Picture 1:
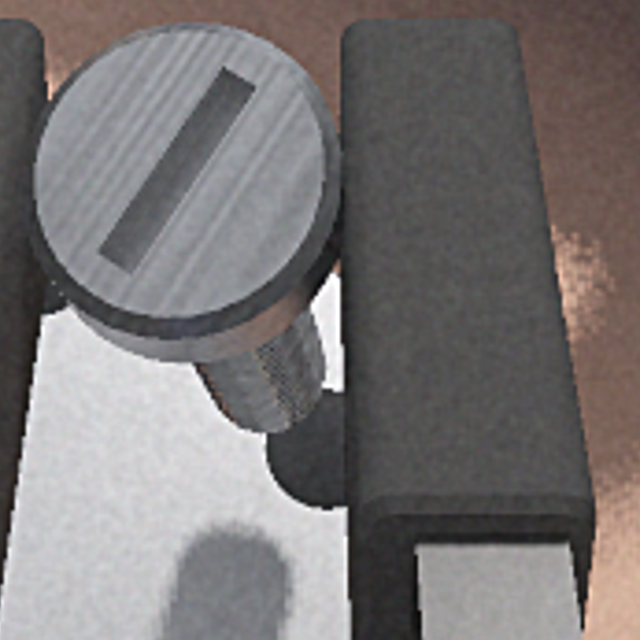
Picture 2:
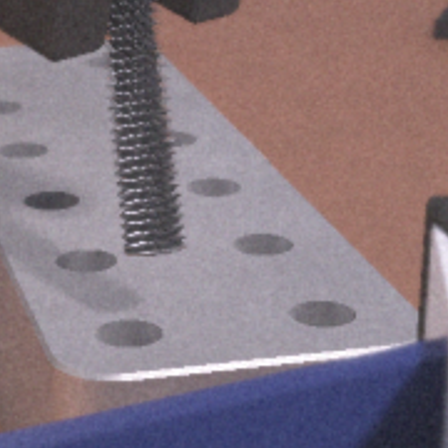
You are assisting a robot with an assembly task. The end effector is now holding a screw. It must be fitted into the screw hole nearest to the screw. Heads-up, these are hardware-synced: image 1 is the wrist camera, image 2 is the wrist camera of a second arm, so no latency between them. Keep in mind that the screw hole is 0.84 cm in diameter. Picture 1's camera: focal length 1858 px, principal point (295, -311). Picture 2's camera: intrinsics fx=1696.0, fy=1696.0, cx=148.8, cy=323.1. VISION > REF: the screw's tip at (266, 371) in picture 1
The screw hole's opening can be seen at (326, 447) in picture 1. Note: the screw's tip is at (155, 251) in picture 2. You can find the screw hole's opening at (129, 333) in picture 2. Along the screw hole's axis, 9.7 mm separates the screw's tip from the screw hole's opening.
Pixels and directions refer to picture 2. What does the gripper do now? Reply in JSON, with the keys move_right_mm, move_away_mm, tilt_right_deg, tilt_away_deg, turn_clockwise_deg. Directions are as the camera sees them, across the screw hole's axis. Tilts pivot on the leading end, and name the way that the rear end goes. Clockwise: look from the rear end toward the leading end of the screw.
{"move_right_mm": -3.2, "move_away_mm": -2.5, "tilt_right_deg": 6, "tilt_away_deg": -13, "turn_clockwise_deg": 0}
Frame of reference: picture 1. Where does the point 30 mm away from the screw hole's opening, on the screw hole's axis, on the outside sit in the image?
(334, 216)
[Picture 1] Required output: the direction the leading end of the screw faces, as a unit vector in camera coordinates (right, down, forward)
[0.09, 0.54, 0.84]
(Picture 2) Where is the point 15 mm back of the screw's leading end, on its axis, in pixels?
(141, 127)
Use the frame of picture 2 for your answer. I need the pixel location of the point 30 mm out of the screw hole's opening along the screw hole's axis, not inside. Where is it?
(127, 94)
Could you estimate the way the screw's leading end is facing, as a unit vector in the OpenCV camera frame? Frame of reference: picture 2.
[0.11, 0.98, 0.19]
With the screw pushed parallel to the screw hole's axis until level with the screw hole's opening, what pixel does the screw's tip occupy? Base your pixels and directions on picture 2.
(155, 325)
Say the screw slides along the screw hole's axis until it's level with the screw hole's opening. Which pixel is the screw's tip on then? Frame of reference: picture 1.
(267, 438)
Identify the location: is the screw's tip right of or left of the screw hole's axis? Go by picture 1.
left
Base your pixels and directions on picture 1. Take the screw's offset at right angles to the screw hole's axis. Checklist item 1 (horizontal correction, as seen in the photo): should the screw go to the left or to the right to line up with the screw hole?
Right
